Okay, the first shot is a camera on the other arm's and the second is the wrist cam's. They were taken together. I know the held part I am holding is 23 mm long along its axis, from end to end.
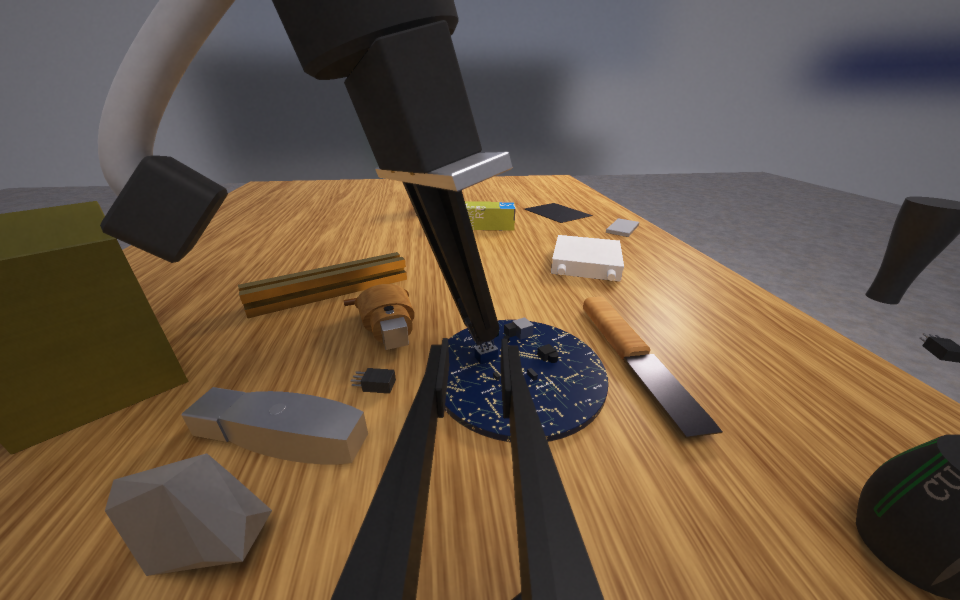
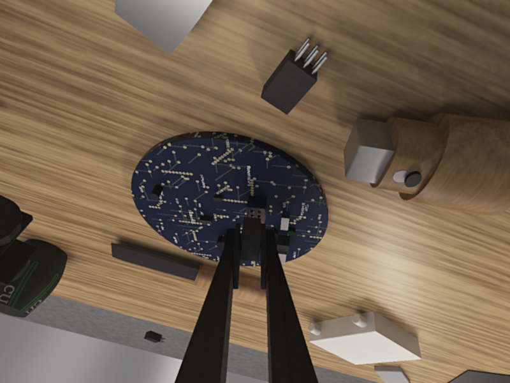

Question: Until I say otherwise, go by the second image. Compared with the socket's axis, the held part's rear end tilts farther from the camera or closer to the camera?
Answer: Closer
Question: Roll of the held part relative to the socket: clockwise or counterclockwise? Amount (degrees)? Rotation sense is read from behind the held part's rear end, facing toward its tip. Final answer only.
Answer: Clockwise, 6 deg
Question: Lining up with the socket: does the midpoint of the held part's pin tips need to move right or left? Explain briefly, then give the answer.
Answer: Tip at [251, 219], socket at [255, 216]
Gap along the axis ≈ 2.3 mm
Pushed straight in, it lands at [251, 215]
Its miss has a component of 3.6 px left
Scale that way ≈ 2.06 px/mm
Offset = 3.6 / 2.06 = 1.7 mm
Answer: Right
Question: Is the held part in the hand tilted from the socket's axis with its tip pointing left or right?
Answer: Left
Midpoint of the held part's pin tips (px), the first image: [487, 346]
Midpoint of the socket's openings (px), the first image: [486, 347]
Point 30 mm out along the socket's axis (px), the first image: [486, 306]
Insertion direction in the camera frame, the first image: [-0.01, 0.87, 0.49]
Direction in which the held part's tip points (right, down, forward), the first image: [0.35, 0.80, 0.49]
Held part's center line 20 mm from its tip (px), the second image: [250, 246]
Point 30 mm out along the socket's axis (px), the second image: [244, 272]
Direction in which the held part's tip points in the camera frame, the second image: [0.01, -0.48, 0.88]
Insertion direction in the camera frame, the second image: [0.15, -0.73, 0.66]
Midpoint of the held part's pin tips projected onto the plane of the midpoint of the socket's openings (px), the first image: [487, 349]
